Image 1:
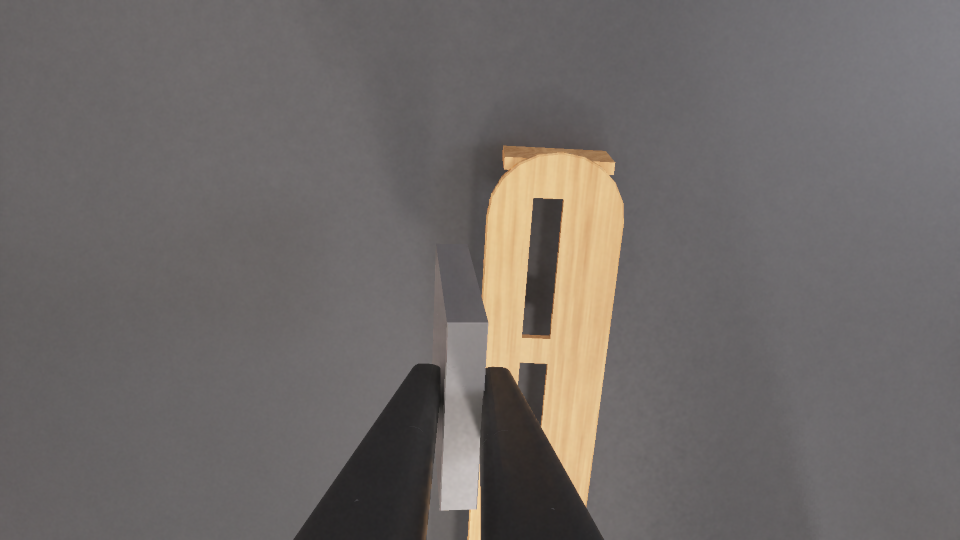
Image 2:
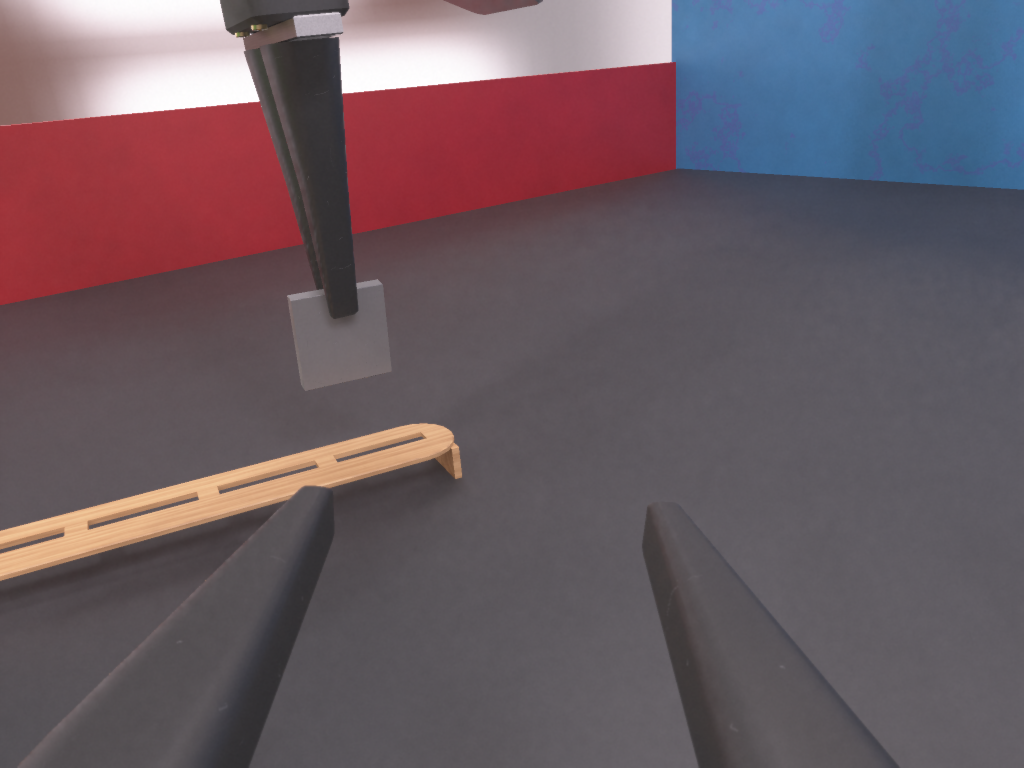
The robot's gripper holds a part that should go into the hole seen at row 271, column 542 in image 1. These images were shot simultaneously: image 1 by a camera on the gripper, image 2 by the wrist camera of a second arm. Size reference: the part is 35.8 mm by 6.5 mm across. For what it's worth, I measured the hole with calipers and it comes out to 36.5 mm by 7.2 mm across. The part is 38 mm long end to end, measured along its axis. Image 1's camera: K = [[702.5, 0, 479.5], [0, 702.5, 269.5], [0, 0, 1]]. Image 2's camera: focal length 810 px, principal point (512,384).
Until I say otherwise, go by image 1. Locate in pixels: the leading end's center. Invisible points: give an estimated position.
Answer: (448,322)
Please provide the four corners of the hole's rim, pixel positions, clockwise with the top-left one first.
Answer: (533,197), (564,199), (550,339), (521,337)
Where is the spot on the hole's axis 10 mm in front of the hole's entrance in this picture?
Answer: (545,286)
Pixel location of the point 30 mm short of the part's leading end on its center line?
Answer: (459,396)
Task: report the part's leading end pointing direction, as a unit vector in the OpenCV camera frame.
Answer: [-0.10, -0.36, 0.93]
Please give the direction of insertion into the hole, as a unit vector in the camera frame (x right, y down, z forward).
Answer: [0.00, -0.36, 0.93]
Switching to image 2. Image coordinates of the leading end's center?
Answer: (347,378)
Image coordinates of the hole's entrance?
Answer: (380,446)
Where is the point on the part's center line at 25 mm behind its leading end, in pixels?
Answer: (339,321)
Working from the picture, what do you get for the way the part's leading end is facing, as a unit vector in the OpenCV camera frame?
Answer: [0.02, 0.89, 0.45]
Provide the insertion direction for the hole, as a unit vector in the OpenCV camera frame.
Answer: [0.08, 0.93, 0.37]
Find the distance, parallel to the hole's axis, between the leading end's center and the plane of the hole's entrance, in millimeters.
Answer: 23.1 mm
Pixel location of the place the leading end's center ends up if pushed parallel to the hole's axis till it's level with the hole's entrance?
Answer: (355,430)
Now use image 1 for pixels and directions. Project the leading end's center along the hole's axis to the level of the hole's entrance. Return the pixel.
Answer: (452,281)
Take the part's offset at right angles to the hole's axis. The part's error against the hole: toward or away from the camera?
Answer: Away
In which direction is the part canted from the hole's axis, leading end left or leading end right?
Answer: Left
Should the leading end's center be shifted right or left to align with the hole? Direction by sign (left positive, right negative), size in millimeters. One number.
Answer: -22.0
